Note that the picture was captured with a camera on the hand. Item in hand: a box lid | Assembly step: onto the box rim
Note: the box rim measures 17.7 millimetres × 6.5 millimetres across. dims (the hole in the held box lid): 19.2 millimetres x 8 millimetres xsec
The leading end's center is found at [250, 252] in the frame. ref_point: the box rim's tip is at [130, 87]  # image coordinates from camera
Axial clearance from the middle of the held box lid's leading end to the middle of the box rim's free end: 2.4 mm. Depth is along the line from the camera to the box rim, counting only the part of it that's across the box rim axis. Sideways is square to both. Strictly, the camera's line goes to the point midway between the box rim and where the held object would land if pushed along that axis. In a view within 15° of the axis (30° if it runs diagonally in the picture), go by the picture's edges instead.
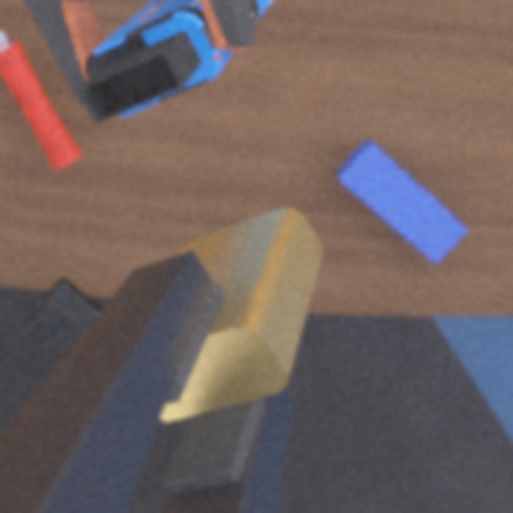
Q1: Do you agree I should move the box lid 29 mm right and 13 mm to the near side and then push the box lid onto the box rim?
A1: Not yet. That move goes the wrong way. Move the box lid 29 mm left and 13 mm to the near side. Then slide it straight on.

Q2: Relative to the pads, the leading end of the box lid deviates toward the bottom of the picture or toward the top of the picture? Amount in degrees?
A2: 0°

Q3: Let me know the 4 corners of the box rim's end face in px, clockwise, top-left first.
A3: [75, 89], [166, 47], [187, 85], [95, 125]

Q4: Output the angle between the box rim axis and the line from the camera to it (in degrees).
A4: 30

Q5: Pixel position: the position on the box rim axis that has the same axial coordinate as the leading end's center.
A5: [124, 93]

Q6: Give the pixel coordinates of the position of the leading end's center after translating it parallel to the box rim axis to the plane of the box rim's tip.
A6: [254, 244]
